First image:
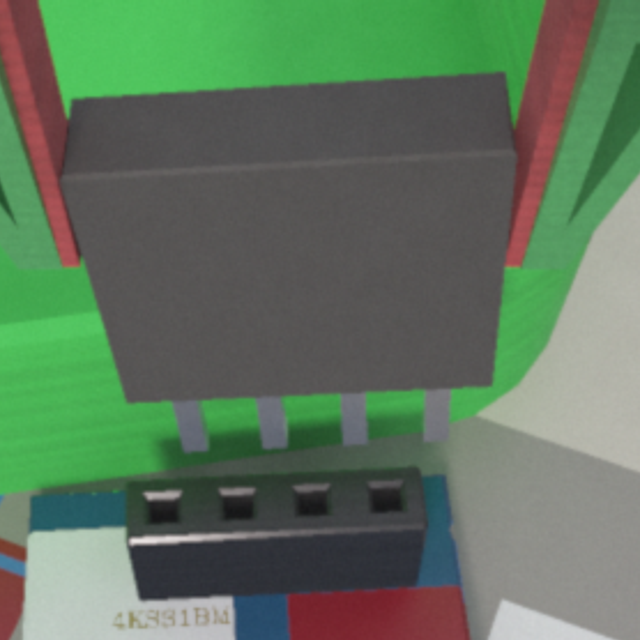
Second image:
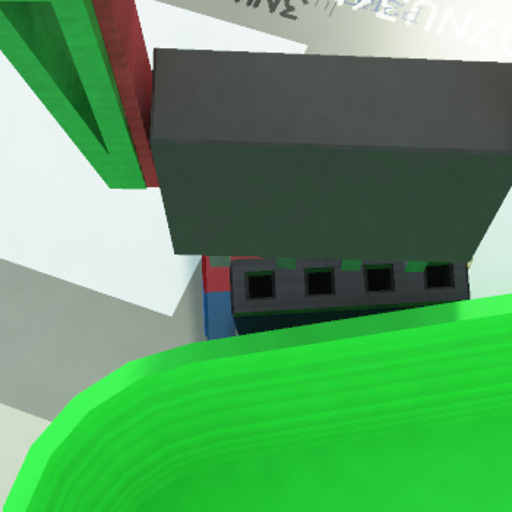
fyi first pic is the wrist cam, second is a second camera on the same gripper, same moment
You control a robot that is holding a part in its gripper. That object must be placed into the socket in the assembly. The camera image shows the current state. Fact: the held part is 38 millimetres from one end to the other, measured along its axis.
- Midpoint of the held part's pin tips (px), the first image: (315, 436)
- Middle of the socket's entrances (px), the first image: (275, 502)
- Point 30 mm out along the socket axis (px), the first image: (271, 309)
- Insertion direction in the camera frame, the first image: [0.00, 0.51, 0.86]
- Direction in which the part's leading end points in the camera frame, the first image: [0.07, 0.51, 0.86]
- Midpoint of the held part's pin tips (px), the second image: (317, 260)
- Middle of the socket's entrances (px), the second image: (349, 280)
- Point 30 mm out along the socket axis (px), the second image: (352, 180)
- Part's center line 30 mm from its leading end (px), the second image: (334, 146)
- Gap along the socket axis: 0.0102 m
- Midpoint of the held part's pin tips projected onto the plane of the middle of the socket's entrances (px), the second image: (319, 288)
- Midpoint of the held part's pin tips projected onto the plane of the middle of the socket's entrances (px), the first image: (313, 493)

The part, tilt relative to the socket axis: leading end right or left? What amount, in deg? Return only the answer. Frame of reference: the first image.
Right, 4°

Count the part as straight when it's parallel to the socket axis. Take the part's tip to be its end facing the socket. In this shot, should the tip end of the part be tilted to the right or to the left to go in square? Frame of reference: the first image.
It should be tilted to the left.

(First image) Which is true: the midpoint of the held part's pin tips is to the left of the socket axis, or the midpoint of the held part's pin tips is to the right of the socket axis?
Right

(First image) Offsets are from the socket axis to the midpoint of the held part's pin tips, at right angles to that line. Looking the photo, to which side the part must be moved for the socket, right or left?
Left

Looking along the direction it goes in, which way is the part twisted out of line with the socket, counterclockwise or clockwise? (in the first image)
It's twisted 3° clockwise out of line.

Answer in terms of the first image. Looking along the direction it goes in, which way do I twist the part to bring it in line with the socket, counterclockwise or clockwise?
Twist it 3° counterclockwise.

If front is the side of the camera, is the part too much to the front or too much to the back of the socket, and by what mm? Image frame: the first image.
Too much to the back, 1.2 mm.

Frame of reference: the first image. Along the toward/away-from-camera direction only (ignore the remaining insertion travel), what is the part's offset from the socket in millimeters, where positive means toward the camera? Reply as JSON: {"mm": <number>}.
{"mm": -1.2}
